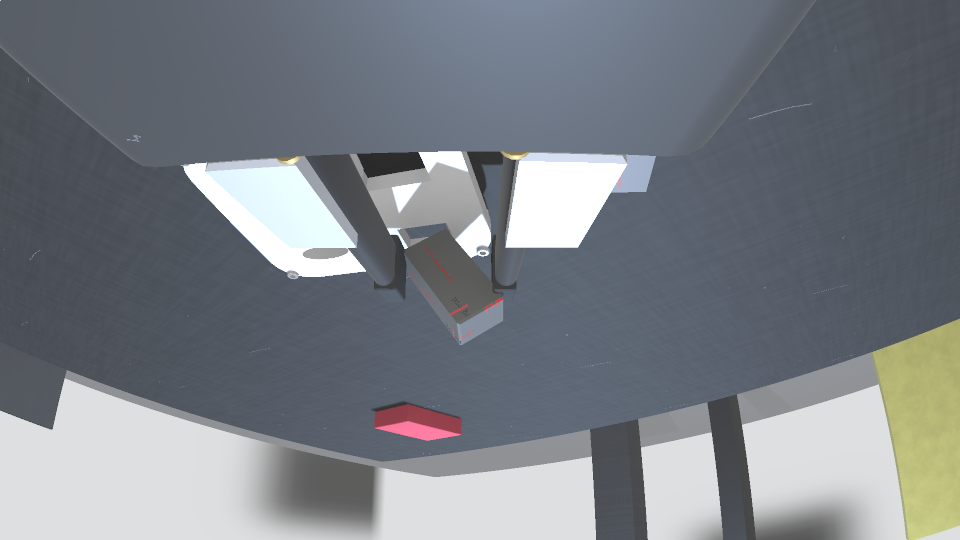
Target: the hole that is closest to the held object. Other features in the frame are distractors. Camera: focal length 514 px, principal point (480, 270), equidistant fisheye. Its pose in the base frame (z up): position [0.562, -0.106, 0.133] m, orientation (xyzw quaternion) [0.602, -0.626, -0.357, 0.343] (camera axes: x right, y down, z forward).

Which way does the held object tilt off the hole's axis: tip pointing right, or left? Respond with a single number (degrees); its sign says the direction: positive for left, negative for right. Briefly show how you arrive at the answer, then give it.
Tip at (425, 251)
30 mm back along its center line: (467, 303)
If it were straight, that would be at (421, 321)
The difference has a component of 44.5 px right
At about 2.78 px/mm, that's 44.5 / 2.78 = 16.0 mm
Its rear end leans asin(16.0 / 30) = 32° that way, so its tip points left
Final answer: 32
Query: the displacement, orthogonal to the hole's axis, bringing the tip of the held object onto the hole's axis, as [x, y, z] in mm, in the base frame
[0.0, 0.0, 0.0]
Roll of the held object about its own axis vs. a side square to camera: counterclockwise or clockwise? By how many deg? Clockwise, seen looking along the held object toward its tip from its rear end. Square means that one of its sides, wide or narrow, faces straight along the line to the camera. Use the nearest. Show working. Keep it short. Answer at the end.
Across its tip, its midline runs from (406, 261) to (444, 241)
Square to the camera, that would run from (408, 265) to (443, 237)
So it's rolled about 18° clockwise
Final answer: clockwise, 18°
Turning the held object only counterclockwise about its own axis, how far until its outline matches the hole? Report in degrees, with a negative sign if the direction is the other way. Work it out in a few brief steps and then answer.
Across its tip, its midline runs from (406, 261) to (444, 241)
Matched to the hole, that would run from (407, 264) to (443, 238)
So it's rolled about 13° clockwise
Final answer: 13
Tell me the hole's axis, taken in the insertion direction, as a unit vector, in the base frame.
[0.00, 0.00, -1.00]
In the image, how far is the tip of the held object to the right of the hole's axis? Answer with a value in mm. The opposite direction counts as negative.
0.0
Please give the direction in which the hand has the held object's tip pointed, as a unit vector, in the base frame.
[-0.11, 0.56, -0.82]
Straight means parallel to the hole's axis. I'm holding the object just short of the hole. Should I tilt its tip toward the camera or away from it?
Toward the camera.
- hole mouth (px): (426, 238)
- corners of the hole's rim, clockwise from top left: (396, 231), (445, 224), (455, 246), (409, 252)
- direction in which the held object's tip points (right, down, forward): [-0.55, -0.64, 0.53]
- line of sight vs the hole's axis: 56°
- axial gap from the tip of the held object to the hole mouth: 5.8 mm
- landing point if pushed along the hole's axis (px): (426, 238)
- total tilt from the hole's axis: 35°
